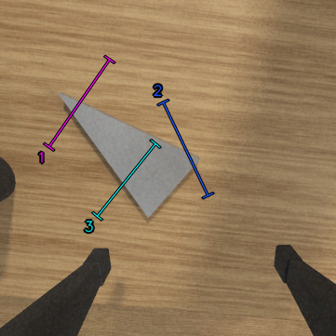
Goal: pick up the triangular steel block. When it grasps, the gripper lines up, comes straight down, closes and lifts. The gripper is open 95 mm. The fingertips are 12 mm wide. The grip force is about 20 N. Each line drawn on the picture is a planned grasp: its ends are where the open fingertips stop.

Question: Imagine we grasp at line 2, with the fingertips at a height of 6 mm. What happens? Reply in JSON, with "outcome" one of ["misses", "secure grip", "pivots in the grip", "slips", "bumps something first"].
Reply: {"outcome": "slips"}
